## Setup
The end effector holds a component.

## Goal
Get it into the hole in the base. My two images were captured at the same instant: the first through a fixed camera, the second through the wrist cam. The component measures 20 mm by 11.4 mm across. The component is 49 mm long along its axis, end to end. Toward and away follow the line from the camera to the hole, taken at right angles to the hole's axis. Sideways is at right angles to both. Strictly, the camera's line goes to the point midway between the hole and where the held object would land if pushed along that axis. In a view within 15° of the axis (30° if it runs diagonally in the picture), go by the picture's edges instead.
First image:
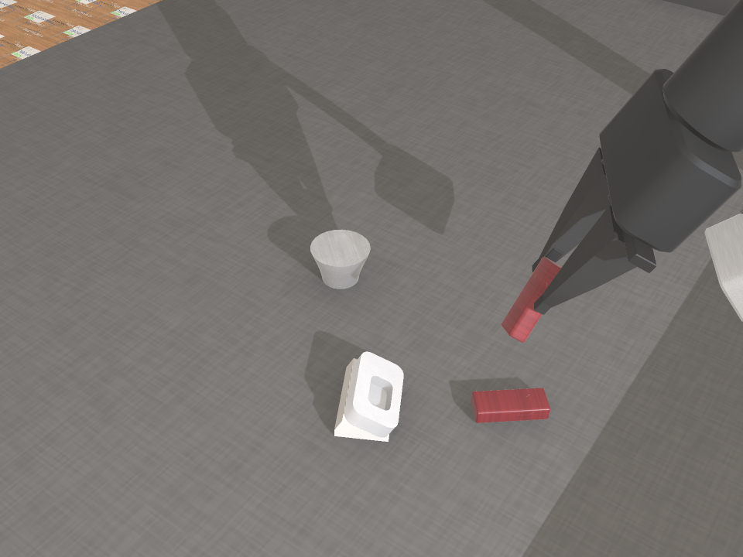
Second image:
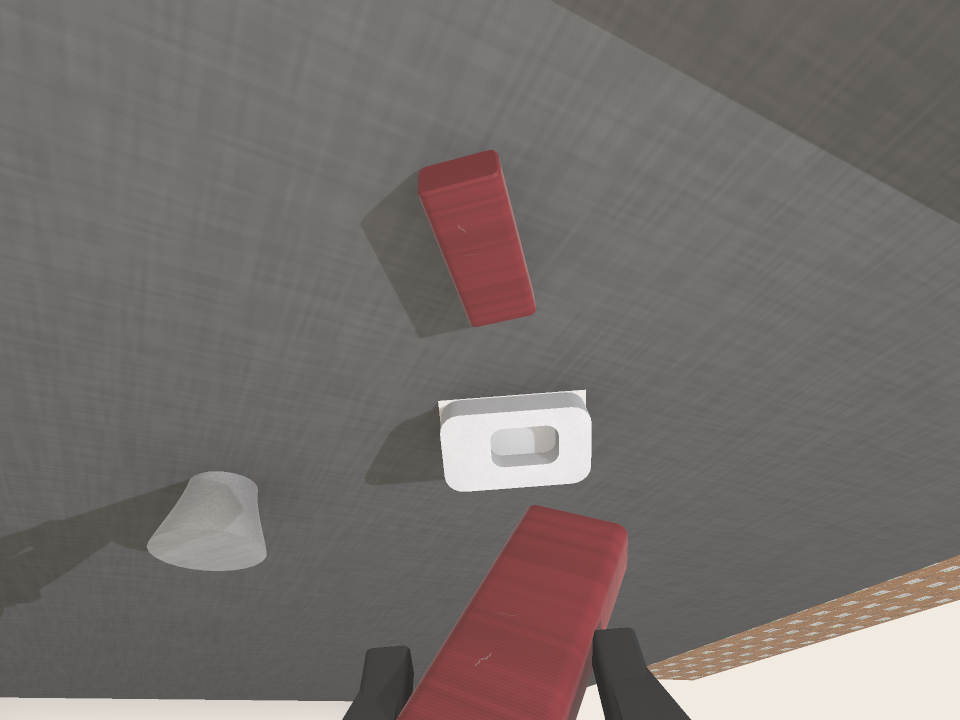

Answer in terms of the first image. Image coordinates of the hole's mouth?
(380, 392)
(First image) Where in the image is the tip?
(511, 334)
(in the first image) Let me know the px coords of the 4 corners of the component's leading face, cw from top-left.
(500, 325), (514, 332), (523, 343), (509, 335)
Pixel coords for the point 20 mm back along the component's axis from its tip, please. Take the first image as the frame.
(529, 305)
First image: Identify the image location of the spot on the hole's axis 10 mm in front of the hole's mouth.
(388, 384)
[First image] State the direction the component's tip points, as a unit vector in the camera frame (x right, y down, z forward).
[-0.49, 0.85, 0.19]
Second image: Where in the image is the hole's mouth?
(524, 446)
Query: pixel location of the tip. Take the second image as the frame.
(576, 535)
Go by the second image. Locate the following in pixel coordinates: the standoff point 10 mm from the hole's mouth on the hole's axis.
(527, 462)
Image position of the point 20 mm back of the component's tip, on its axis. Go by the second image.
(541, 610)
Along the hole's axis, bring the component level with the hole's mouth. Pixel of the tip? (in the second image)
(525, 352)
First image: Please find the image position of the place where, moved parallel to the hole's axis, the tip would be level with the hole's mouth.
(430, 417)
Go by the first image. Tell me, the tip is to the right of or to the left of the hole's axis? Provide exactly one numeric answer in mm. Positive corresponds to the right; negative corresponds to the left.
34
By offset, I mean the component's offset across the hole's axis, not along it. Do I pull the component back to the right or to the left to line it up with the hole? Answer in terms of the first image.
left
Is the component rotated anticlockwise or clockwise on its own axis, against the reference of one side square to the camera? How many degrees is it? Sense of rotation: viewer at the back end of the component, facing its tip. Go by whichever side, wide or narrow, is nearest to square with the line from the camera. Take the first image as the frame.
Anticlockwise, 25 deg
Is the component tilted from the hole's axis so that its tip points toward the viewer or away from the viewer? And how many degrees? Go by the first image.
Toward, 25 deg
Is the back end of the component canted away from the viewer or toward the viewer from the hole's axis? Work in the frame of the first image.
Away
